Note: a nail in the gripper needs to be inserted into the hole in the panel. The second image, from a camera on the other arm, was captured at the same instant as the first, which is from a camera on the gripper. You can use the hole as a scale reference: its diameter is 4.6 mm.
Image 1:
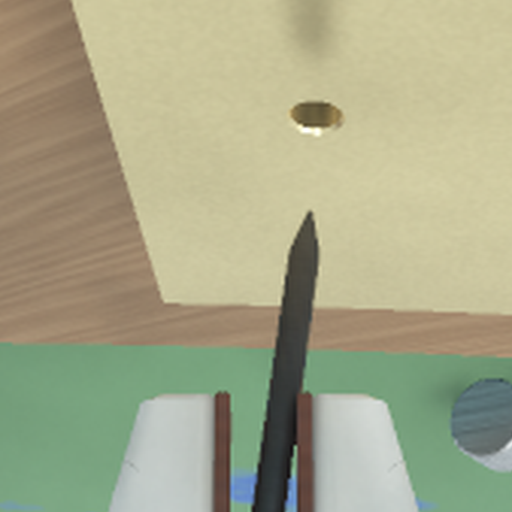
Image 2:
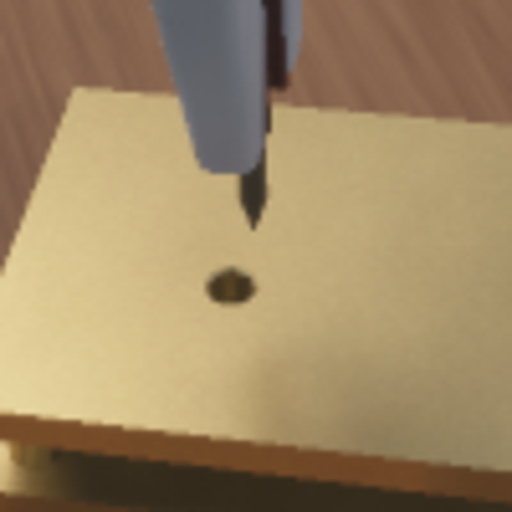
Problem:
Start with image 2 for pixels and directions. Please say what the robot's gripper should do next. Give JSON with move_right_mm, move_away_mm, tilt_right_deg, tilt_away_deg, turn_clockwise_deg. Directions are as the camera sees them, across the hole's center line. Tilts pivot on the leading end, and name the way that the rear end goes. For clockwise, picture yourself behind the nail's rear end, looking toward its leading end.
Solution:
{"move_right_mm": -2.6, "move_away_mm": 0.8, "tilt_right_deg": -1, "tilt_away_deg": 6, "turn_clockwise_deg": 0}
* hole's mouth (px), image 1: (315, 118)
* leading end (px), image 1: (310, 211)
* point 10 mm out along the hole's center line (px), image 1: (311, 212)
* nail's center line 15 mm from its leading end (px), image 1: (288, 367)
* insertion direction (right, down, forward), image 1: [0.05, -0.96, 0.28]
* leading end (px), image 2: (253, 228)
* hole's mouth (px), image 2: (231, 286)
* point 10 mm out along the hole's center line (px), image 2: (226, 211)
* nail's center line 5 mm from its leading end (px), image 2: (252, 193)
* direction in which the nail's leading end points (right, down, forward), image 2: [0.03, 0.76, 0.65]
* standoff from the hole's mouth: 8 mm
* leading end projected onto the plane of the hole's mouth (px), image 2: (258, 290)
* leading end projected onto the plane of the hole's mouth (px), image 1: (313, 134)
